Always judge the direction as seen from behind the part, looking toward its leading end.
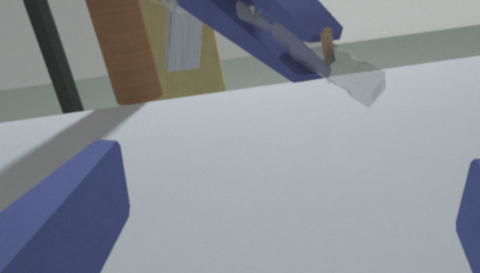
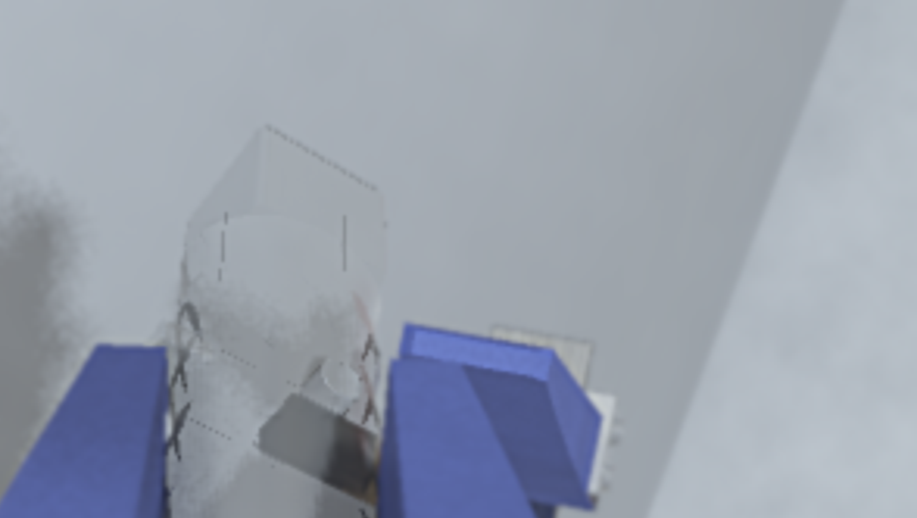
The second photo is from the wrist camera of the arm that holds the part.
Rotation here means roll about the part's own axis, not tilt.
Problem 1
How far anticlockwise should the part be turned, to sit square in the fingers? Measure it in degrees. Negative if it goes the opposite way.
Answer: 31.2

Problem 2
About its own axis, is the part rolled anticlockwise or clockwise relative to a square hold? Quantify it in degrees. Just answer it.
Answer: 31.2° clockwise
